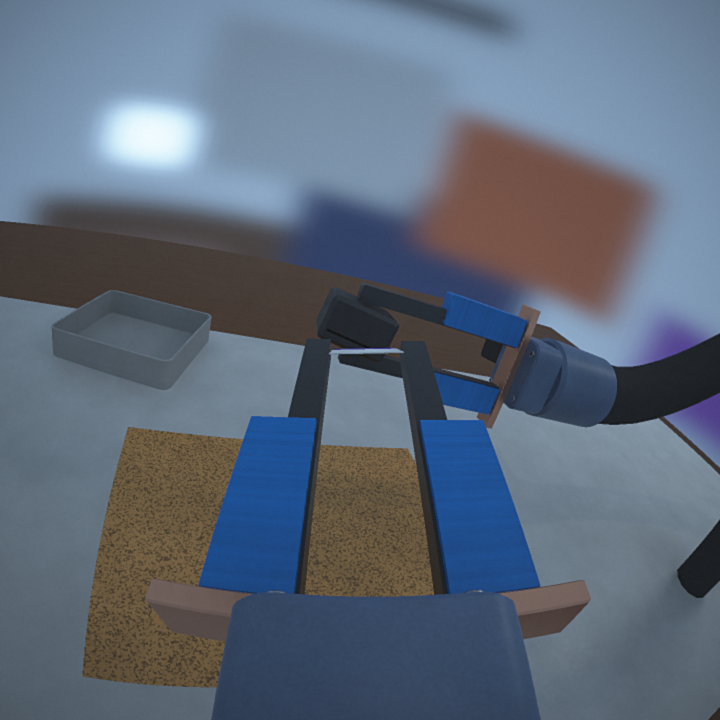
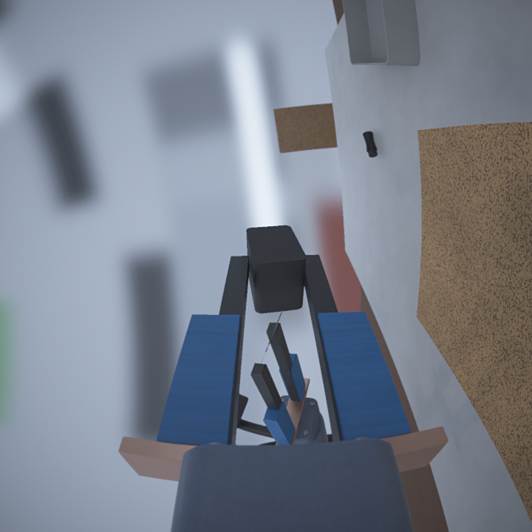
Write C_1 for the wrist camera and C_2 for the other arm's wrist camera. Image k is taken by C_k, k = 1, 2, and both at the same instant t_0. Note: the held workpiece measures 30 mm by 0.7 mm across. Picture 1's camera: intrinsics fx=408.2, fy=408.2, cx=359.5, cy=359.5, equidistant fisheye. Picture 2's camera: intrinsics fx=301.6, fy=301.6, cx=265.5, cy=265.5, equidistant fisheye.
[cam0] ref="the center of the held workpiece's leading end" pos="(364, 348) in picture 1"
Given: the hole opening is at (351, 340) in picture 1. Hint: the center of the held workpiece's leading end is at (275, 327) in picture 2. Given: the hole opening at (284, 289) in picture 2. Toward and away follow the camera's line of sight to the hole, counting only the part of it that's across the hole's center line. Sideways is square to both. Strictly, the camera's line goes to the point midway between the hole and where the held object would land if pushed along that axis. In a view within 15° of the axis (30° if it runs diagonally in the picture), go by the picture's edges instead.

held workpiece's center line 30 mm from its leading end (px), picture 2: (266, 349)
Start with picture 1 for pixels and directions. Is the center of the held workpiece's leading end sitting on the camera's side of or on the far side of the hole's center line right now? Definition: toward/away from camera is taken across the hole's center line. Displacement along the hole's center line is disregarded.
camera's side
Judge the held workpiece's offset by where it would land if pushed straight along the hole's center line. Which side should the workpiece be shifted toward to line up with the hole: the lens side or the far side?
the far side
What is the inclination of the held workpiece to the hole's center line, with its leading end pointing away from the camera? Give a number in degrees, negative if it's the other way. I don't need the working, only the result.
16
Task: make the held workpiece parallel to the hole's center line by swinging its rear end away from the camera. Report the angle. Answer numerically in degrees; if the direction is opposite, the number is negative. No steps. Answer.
16
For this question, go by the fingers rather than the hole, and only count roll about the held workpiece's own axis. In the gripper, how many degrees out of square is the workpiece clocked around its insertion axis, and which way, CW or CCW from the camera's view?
2° CCW
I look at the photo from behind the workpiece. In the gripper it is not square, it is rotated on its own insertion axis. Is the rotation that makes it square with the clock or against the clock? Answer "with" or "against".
with
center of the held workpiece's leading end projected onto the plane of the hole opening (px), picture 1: (357, 332)
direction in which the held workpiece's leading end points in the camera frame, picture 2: [0.20, -0.72, -0.67]
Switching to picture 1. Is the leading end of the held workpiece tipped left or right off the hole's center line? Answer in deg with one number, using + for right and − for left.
1
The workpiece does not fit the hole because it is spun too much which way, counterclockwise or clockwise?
counterclockwise
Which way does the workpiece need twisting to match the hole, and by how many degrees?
Clockwise, 26°
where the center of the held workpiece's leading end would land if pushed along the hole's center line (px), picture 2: (276, 291)
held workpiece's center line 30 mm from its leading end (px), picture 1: (365, 351)
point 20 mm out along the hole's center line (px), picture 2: (283, 313)
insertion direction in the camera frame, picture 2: [-0.01, -0.84, -0.54]
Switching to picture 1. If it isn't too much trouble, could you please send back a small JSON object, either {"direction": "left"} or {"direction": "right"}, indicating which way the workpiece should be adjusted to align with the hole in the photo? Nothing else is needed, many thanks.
{"direction": "left"}
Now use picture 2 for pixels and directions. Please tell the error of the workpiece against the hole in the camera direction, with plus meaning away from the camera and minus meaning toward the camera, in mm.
-2.1 mm
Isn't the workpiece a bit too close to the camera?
Yes
